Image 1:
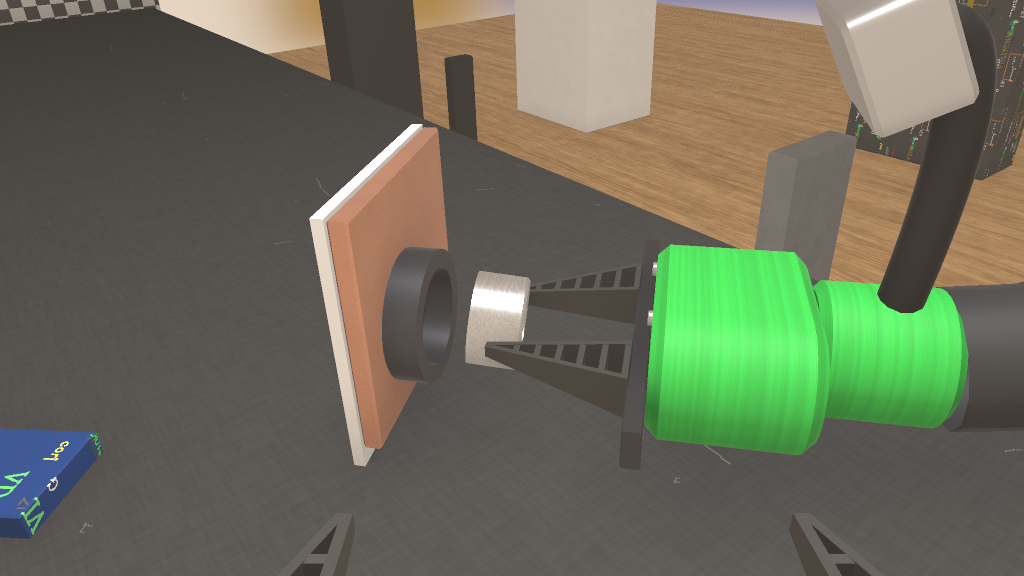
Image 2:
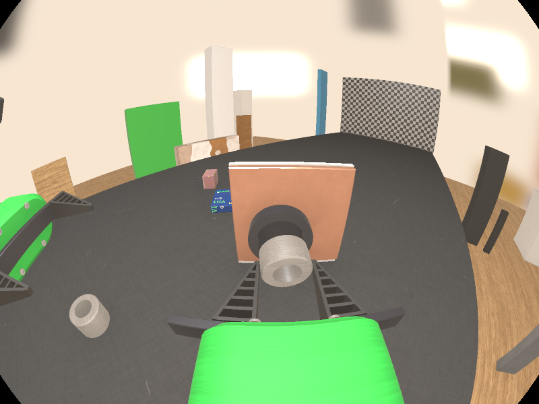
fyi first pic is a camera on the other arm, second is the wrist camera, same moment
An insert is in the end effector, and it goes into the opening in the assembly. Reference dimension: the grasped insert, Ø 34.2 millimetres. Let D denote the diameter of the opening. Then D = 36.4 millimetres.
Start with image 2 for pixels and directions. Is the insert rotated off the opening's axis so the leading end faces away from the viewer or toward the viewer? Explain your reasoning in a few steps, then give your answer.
If it were straight, the insert would be seen about 41° from end-on
It's seen about 50° from end-on
Its tail end leans 50 - 41 = 9° away from the viewer, so its leading end points toward the viewer
Answer: toward

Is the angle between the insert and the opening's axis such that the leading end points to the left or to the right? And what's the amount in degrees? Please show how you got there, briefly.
Leading end at (283, 252)
10 mm back along its center line: (285, 263)
If it were straight, that would be at (284, 262)
The difference has a component of 1.3 px to the right
At about 1.5 px/mm, that's 1.3 / 1.5 = 0.9 mm
Its tail end leans asin(0.9 / 10) = 5° that way, so its leading end points to the left
Answer: left, 5°

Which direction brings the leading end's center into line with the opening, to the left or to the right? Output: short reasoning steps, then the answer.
Leading end at (283, 252), opening at (280, 241)
Gap along the axis ≈ 13.0 mm
Pushed straight in, it lands at (282, 241)
Its miss has a component of 1.6 px to the right
Scale that way ≈ 1.32 px/mm
Offset = 1.6 / 1.32 = 1.2 mm
Answer: left
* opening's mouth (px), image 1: (438, 315)
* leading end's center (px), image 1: (473, 316)
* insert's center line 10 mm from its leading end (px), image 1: (500, 320)
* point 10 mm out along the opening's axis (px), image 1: (464, 318)
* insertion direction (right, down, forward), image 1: [-0.98, -0.08, 0.20]
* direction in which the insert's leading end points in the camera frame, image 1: [-0.99, -0.14, 0.05]
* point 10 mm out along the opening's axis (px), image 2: (281, 249)
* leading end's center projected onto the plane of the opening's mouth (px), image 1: (439, 313)
